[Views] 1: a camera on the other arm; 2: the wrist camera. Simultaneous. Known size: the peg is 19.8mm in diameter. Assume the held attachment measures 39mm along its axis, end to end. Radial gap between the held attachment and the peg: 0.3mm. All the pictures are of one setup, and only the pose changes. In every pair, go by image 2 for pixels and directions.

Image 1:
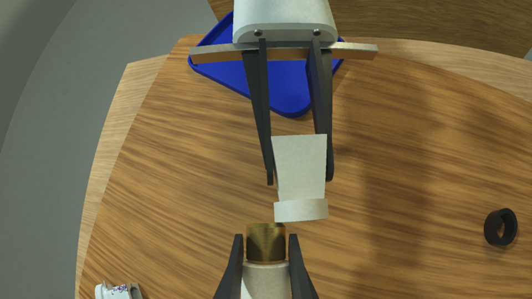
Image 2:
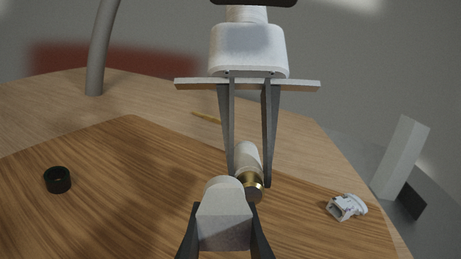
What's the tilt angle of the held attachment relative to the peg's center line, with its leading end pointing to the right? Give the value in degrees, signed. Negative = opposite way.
-3
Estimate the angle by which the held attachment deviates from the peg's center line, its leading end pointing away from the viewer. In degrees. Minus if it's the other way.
0
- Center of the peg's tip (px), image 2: (250, 196)
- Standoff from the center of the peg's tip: 1 mm

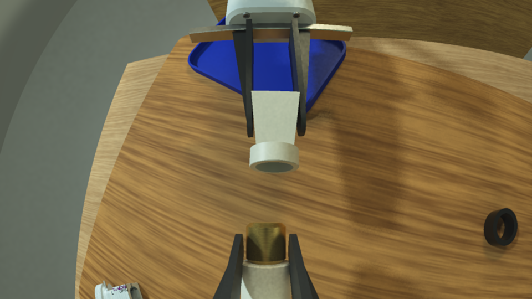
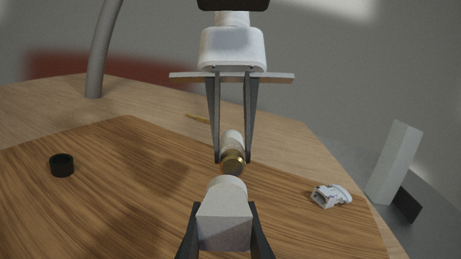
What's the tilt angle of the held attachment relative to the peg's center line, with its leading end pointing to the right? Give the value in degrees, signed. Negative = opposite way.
1
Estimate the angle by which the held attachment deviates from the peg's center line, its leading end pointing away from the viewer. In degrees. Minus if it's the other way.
-4
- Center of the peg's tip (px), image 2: (232, 168)
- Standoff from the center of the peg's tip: 29 mm

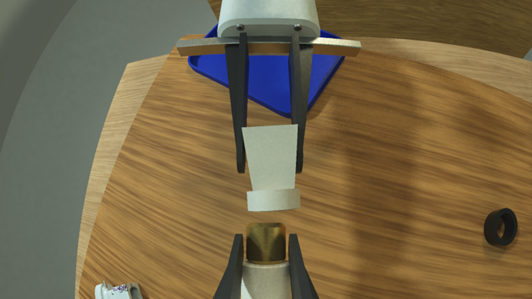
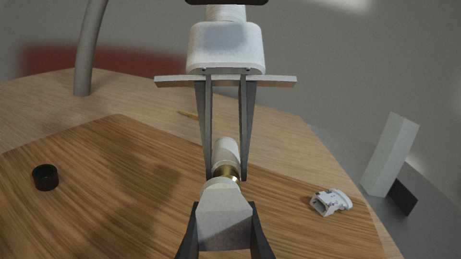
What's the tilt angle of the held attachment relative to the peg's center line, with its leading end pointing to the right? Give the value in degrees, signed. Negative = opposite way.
-4
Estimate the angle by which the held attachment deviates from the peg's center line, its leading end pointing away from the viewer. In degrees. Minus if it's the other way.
5
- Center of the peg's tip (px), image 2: (226, 188)
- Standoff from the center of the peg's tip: 7 mm

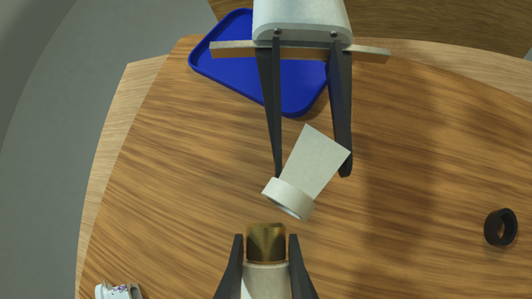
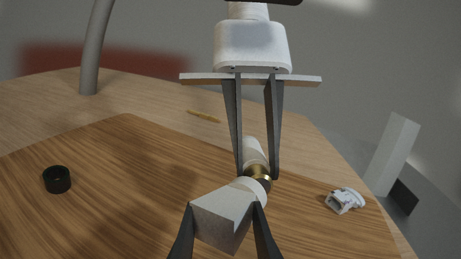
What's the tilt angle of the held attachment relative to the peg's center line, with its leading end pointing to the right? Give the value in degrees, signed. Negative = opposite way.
33
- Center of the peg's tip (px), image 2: (259, 188)
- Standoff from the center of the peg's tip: 7 mm
